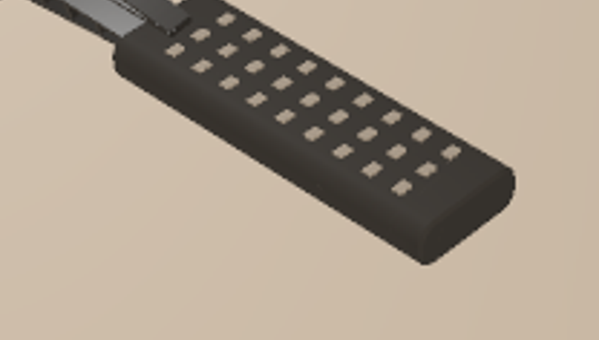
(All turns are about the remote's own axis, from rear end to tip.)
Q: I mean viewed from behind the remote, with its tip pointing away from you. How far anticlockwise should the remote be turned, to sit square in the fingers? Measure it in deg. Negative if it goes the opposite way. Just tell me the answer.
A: -12
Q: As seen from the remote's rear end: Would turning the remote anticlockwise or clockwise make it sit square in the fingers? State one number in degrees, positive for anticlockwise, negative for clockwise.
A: -12
